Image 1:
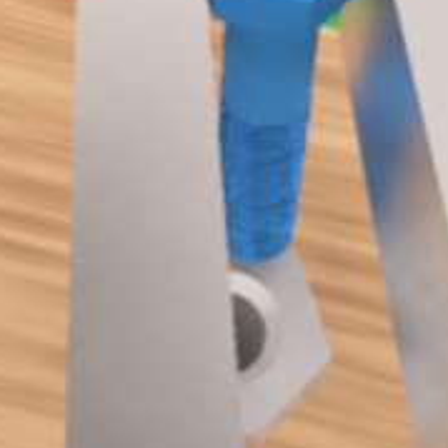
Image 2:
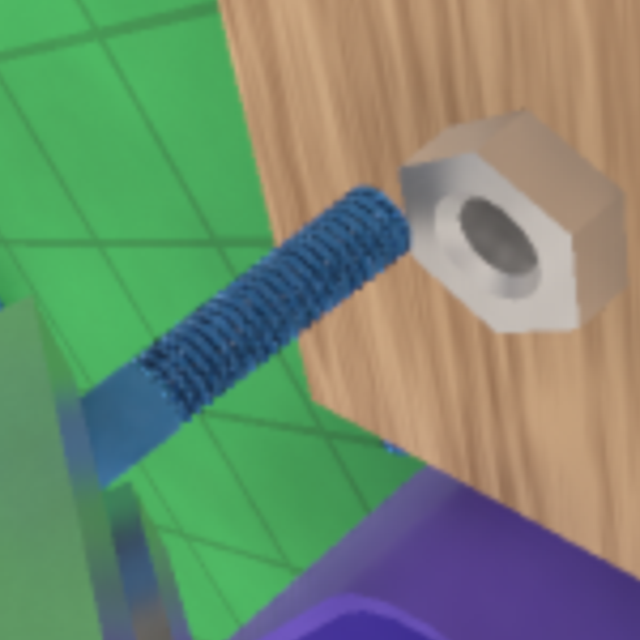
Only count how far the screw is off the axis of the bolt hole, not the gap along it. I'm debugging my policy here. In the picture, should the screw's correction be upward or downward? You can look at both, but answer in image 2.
Downward

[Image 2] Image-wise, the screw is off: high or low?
High

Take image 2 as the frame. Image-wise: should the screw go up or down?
Down

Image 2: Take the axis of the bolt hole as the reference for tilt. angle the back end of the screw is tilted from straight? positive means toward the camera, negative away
-5°

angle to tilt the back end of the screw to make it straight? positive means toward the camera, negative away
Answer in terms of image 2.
+5°

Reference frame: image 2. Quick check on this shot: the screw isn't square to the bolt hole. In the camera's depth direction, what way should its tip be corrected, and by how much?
Away from the camera, 5°

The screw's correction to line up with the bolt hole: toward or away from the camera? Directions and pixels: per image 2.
Toward
